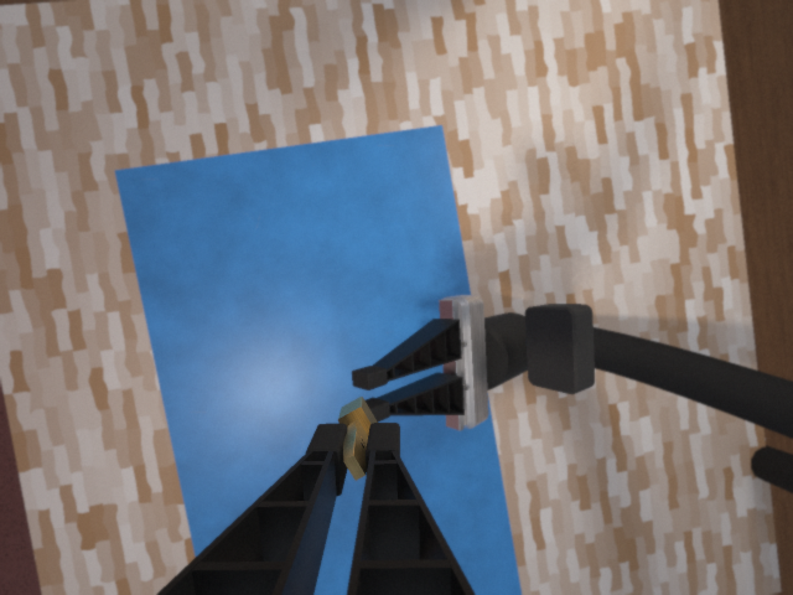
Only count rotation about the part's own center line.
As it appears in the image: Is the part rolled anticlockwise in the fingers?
Yes

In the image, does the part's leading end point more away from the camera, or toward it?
Away

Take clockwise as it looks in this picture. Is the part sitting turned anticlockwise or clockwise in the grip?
Anticlockwise

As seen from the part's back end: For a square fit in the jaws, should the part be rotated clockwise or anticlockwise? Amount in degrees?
Clockwise, 27°
